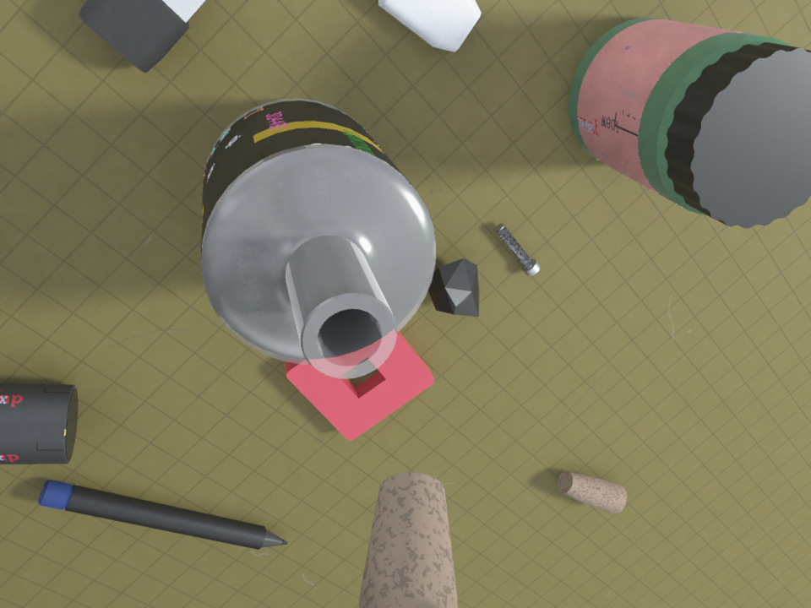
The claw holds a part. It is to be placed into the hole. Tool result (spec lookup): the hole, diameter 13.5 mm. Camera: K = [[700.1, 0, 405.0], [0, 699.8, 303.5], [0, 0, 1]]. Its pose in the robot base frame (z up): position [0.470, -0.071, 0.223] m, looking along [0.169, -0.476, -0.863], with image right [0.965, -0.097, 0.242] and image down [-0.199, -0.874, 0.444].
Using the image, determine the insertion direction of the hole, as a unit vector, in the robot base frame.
[0.00, 0.00, -1.00]
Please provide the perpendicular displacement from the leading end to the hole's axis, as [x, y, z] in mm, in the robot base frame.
[-1.1, 0.7, 0.0]
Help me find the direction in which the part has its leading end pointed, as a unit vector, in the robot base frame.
[0.29, 0.24, -0.93]
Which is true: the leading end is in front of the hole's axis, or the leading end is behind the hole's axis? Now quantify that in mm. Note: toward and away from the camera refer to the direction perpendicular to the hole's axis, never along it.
behind, 1 mm
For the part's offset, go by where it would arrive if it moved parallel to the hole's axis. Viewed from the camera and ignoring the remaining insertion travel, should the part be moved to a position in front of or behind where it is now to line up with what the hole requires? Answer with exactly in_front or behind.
in_front
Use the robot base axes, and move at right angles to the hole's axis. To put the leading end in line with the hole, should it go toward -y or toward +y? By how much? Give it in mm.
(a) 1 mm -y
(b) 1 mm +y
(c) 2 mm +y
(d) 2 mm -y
b
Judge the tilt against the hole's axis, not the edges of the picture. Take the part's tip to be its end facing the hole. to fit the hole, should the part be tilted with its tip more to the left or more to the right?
left
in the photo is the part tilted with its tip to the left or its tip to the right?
right
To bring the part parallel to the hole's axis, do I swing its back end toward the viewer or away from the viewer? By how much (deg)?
toward, 12°
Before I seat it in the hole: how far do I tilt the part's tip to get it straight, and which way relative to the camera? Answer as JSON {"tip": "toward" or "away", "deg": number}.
{"tip": "away", "deg": 12}
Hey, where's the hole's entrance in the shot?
[350, 338]
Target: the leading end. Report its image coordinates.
[411, 491]
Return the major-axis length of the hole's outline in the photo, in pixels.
66 px
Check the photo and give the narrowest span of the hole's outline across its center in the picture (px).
56 px
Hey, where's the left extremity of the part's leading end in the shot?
[379, 493]
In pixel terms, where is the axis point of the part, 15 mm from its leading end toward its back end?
[408, 589]
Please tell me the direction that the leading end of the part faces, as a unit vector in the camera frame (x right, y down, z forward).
[0.03, -0.68, 0.73]
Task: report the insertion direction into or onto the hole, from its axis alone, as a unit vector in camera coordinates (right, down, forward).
[-0.24, -0.44, 0.86]
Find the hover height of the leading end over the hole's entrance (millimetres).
46 mm
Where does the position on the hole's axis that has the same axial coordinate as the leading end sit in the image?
[404, 489]
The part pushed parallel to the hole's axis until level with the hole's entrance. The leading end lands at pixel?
[355, 339]
